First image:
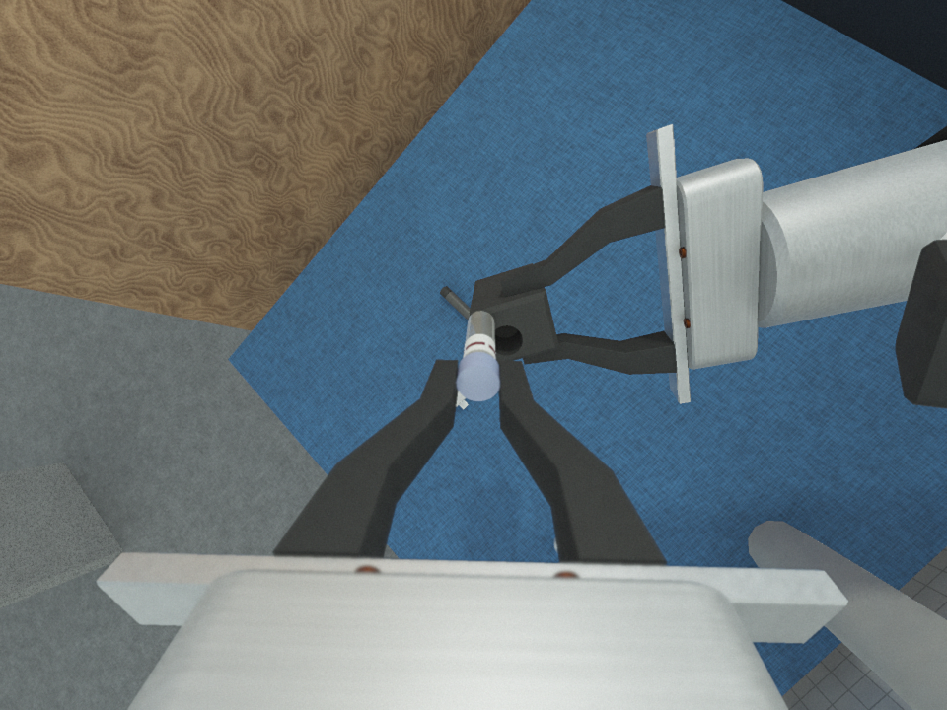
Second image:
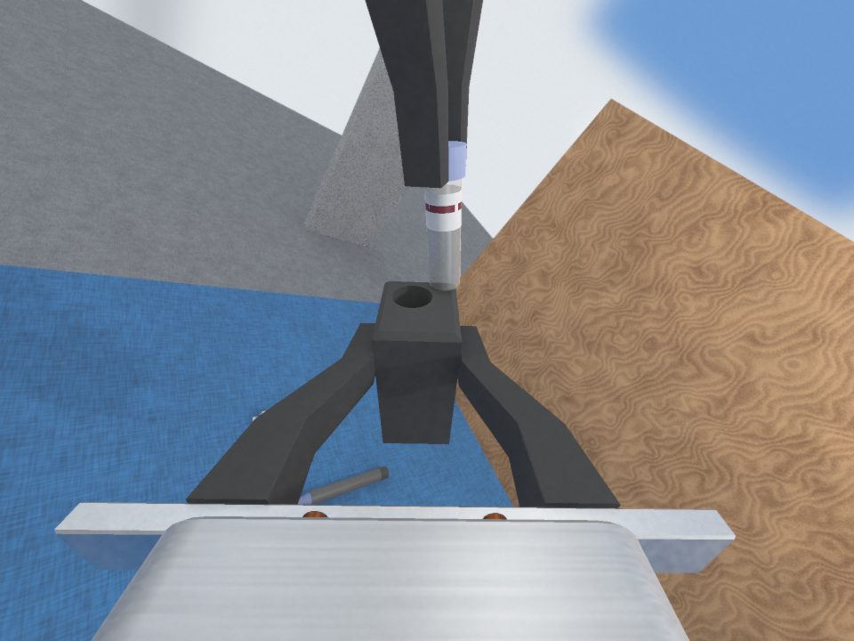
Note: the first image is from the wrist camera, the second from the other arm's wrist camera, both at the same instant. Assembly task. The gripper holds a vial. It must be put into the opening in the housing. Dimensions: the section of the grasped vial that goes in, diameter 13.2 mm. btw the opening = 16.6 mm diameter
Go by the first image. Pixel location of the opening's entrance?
(506, 340)
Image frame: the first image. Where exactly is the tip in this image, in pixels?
(481, 322)
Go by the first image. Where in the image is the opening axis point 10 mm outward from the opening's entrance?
(507, 349)
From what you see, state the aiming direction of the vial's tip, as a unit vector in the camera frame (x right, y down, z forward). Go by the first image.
[0.02, -0.51, 0.86]
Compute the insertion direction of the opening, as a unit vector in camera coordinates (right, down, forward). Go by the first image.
[0.03, -0.45, 0.89]
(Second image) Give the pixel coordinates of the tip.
(444, 284)
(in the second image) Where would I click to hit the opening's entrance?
(412, 296)
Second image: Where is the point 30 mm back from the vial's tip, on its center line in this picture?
(443, 214)
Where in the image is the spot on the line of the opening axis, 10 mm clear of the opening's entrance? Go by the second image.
(412, 274)
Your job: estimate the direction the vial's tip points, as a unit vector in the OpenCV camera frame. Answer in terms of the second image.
[0.04, 0.79, 0.61]
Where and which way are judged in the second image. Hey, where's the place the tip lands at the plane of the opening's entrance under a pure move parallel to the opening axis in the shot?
(444, 285)
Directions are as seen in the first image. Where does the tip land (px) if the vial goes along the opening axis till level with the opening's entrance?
(481, 321)
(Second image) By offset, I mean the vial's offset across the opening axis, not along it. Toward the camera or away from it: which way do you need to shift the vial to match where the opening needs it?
Toward
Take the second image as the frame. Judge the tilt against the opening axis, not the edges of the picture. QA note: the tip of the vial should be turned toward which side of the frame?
Left
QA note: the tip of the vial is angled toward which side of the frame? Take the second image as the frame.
Right
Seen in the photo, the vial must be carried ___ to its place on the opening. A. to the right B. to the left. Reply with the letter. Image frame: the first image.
A
